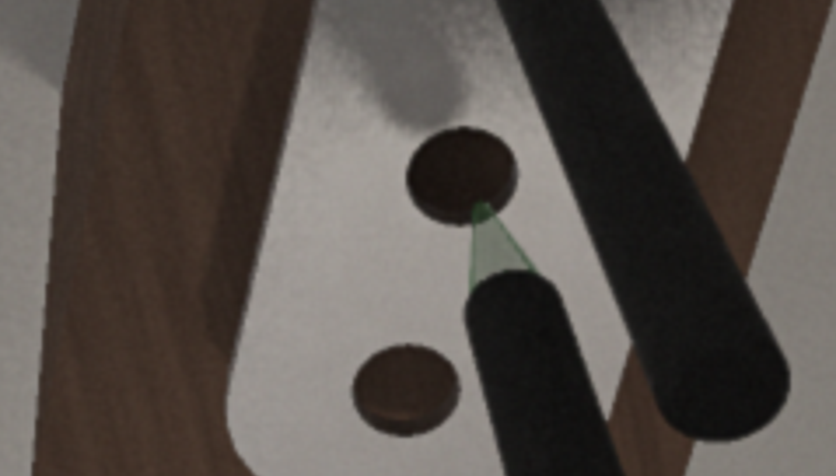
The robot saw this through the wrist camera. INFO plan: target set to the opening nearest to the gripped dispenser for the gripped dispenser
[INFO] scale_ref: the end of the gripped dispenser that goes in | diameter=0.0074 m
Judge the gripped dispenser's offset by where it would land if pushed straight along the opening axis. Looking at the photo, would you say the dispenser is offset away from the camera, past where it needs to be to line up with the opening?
No

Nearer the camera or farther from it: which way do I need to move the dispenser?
Farther from it.
